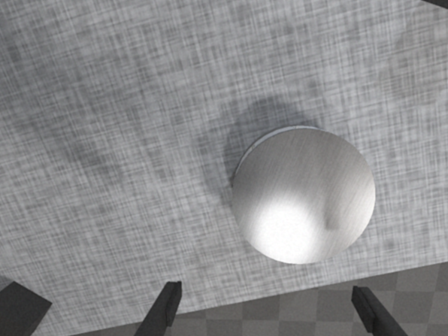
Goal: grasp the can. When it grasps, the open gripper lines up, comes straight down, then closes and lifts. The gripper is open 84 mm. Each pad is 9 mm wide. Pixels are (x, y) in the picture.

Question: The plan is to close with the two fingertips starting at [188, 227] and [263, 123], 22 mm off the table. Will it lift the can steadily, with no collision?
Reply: No
